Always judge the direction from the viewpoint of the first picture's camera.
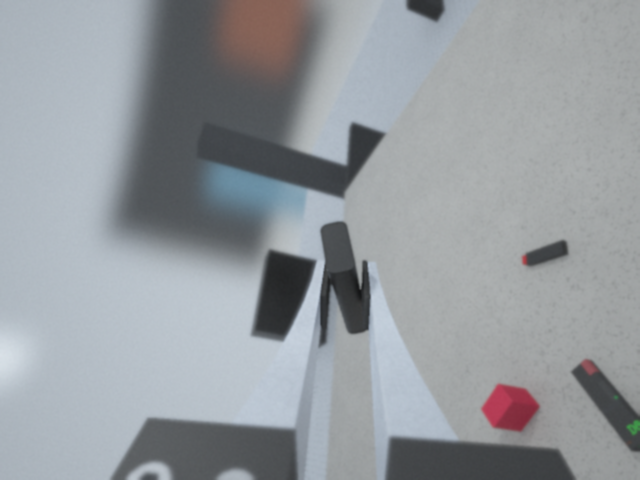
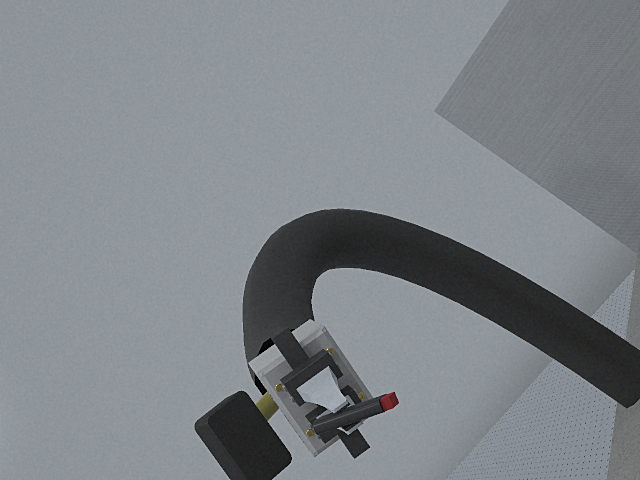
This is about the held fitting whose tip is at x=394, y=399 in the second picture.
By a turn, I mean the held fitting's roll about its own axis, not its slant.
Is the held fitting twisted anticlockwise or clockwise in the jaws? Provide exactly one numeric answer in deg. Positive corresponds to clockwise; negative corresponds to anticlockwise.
-11
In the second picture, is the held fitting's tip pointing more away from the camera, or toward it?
Toward
